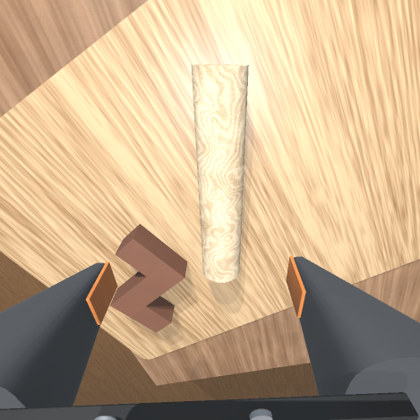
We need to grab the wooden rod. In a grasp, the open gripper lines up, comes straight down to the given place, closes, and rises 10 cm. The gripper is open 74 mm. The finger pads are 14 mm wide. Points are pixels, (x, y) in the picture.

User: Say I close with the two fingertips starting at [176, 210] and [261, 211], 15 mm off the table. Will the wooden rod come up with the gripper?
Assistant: Yes
